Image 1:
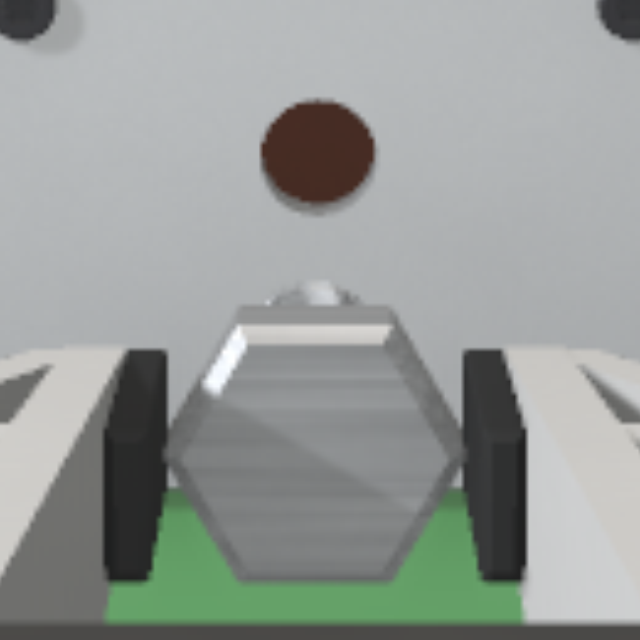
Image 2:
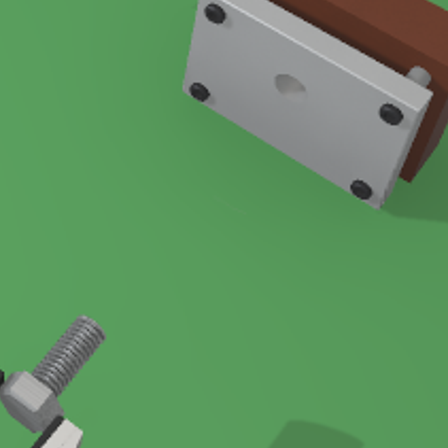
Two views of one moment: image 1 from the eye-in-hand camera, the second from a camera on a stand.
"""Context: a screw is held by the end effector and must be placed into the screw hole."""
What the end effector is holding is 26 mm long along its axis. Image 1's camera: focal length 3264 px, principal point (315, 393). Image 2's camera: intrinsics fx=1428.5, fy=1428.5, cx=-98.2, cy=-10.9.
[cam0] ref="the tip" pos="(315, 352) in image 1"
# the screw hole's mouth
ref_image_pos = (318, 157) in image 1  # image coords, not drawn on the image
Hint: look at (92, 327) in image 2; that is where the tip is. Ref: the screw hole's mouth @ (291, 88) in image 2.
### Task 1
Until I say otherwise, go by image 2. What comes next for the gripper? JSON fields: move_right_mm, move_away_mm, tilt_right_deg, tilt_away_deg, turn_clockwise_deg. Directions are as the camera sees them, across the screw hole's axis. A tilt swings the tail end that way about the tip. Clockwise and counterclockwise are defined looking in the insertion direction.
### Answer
{"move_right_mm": 0.5, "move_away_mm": 0.2, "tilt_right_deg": 0, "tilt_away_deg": 0, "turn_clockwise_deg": 0}
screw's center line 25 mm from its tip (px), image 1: (315, 456)
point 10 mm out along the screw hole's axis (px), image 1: (318, 175)
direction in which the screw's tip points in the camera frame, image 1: [0.00, -0.21, 0.98]
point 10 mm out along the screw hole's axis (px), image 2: (269, 114)
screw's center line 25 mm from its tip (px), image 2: (23, 411)
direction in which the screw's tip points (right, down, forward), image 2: [0.65, -0.61, 0.45]
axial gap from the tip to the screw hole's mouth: 83 mm
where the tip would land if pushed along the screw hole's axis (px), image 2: (289, 86)
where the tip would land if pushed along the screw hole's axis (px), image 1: (313, 154)
